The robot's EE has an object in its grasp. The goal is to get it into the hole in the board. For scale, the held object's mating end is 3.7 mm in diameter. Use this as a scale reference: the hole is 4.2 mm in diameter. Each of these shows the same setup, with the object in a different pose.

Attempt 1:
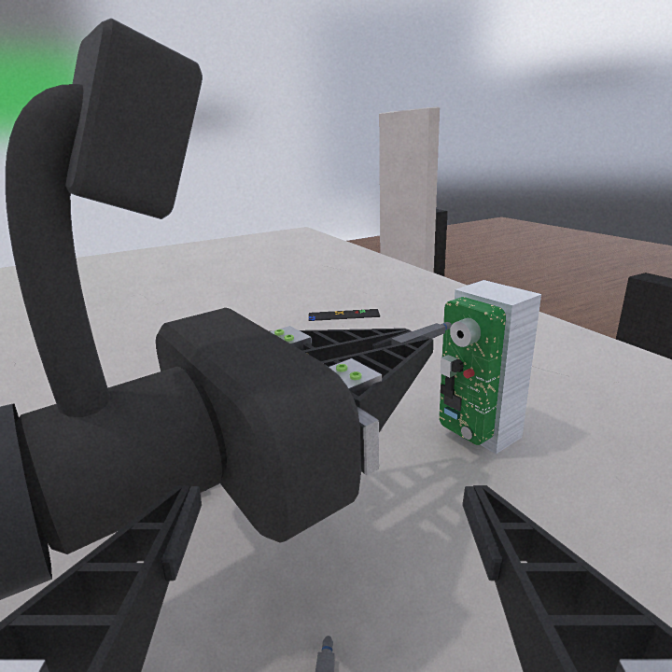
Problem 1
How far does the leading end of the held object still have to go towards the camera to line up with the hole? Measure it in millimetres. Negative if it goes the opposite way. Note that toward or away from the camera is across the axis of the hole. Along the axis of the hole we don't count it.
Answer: +1.3
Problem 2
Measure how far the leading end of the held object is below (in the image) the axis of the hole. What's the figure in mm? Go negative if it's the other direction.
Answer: -6.2
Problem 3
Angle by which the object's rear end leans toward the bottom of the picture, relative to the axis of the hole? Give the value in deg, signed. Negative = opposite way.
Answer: 0
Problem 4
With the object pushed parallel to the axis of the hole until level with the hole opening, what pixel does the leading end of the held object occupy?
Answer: x=453, y=323
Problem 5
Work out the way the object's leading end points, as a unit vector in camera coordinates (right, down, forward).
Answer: [0.81, -0.27, 0.52]

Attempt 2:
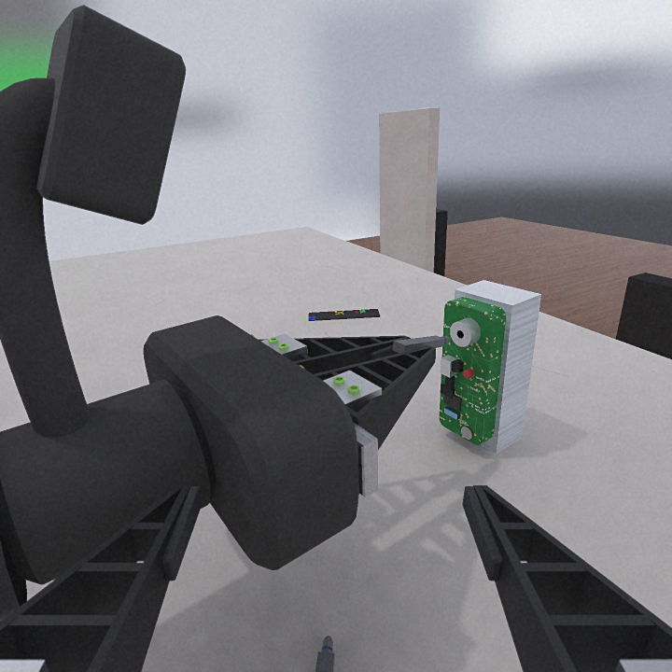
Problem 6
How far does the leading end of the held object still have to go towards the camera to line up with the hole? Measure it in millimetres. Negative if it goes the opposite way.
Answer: -1.0
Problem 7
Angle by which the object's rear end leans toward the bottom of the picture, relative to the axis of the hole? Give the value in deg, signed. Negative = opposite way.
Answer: -7
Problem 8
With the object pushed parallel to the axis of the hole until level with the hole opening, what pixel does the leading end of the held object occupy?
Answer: x=461, y=334
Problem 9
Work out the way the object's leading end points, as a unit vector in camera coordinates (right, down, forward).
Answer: [0.76, -0.10, 0.65]

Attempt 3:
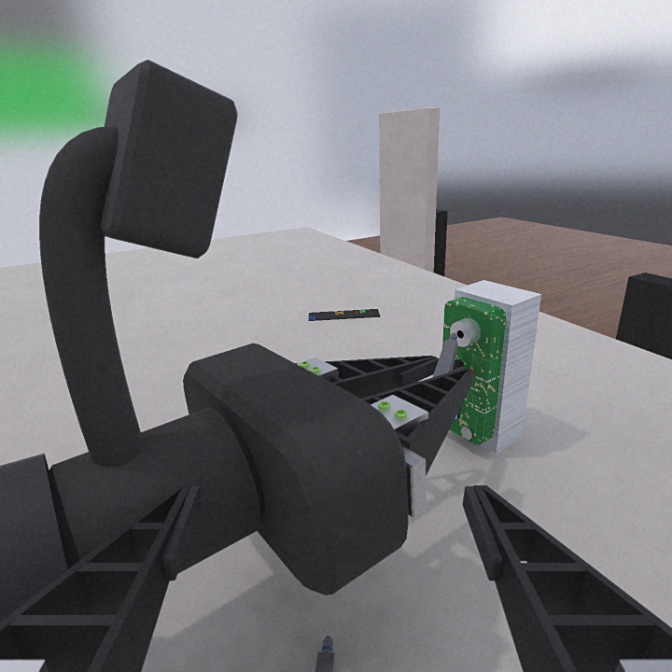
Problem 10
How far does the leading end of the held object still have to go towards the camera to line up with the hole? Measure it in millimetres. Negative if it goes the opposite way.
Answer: +0.2
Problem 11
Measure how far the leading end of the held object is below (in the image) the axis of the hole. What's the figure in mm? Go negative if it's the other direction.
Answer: -1.0
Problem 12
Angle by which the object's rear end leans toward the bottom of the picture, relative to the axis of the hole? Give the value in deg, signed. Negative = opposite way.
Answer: +31
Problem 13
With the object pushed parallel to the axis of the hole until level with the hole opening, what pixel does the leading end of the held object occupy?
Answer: x=459, y=332
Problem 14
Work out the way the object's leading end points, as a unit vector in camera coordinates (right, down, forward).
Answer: [0.36, -0.63, 0.68]

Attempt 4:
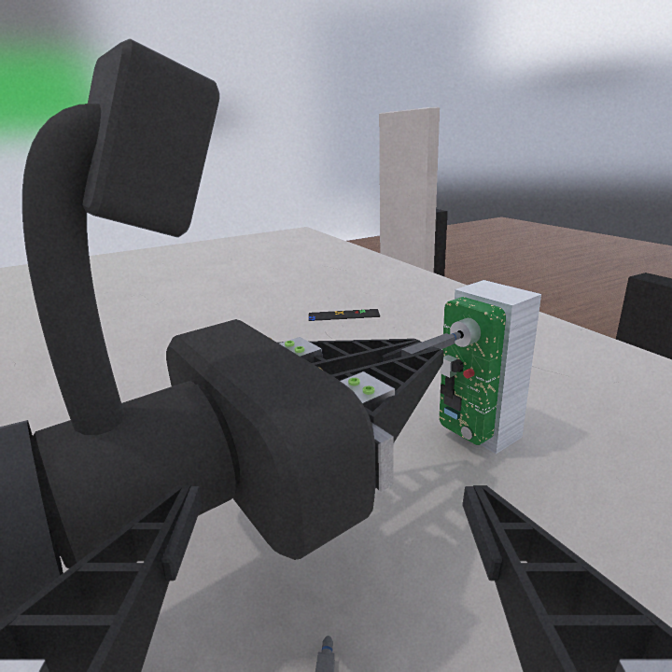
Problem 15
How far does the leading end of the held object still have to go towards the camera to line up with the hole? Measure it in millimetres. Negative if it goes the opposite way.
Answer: 0.0
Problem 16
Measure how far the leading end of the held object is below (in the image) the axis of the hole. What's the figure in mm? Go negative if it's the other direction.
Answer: 0.0
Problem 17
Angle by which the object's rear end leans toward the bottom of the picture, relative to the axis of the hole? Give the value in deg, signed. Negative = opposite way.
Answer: 0
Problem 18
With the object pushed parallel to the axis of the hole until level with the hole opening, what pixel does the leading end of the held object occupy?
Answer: x=460, y=334
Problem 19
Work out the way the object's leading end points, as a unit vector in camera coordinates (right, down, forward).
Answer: [0.81, -0.27, 0.52]

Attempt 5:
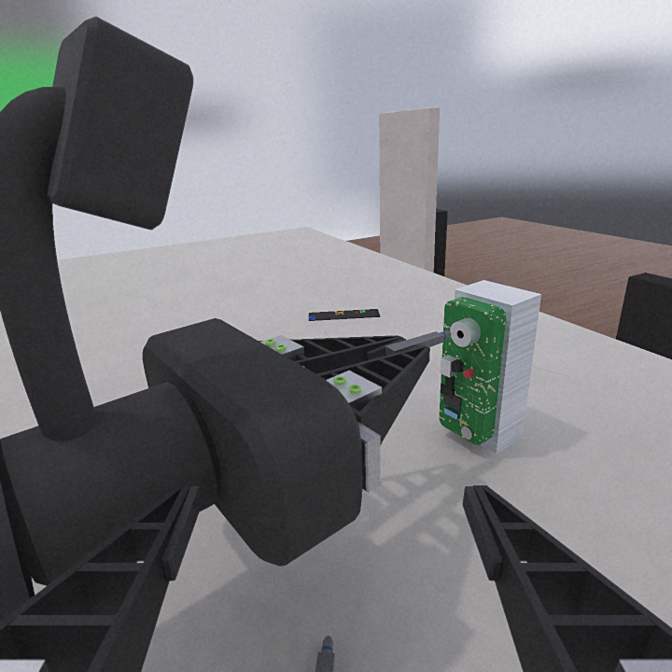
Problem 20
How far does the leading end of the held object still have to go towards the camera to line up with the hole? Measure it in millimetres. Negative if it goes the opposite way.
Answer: -2.2
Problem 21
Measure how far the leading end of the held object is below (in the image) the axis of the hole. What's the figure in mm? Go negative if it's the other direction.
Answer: -2.2
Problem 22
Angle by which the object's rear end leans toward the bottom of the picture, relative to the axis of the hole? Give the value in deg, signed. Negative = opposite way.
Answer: -3
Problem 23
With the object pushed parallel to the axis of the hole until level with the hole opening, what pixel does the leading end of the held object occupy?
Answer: x=461, y=328
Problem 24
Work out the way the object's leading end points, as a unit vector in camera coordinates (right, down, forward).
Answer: [0.86, -0.25, 0.45]
